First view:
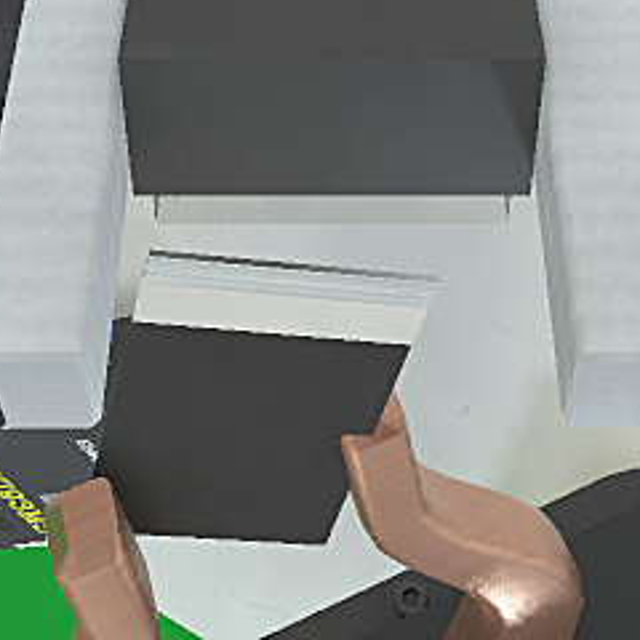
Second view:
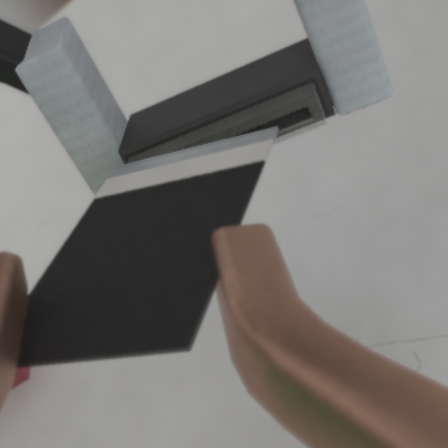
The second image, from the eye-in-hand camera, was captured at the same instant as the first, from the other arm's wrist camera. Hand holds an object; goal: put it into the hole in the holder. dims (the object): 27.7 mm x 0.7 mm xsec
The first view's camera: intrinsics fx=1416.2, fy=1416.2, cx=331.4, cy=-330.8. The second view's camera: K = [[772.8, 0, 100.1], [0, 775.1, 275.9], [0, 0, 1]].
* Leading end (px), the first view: (296, 266)
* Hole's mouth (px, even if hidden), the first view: (331, 198)
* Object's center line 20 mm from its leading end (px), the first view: (254, 389)
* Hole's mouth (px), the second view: (221, 148)
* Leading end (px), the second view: (192, 149)
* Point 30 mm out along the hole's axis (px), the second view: (216, 242)
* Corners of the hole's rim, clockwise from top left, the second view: (138, 175), (307, 107), (312, 118), (143, 185)
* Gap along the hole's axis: 5.1 mm
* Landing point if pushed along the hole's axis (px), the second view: (194, 136)
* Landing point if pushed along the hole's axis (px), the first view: (295, 231)
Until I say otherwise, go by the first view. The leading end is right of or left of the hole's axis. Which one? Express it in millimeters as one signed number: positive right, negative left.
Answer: -3.4
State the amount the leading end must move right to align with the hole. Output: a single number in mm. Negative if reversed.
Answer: 3.4
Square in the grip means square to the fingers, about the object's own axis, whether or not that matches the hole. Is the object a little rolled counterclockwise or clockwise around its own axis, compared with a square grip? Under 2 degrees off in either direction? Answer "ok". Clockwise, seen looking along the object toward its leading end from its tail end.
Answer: Counterclockwise
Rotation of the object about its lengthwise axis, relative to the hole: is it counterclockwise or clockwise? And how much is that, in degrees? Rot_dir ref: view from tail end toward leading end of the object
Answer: 3 degrees clockwise
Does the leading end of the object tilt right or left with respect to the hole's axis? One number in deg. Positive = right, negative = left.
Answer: 13
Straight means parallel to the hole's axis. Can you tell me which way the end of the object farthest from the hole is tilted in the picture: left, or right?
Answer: Left
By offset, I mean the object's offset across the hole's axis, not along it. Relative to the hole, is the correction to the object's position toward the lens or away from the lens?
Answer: Away from the lens
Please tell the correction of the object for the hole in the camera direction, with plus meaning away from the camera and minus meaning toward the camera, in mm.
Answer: +3.5 mm
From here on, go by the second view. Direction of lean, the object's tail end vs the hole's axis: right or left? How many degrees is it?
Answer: 11 degrees left
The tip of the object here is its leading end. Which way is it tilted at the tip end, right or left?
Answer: right
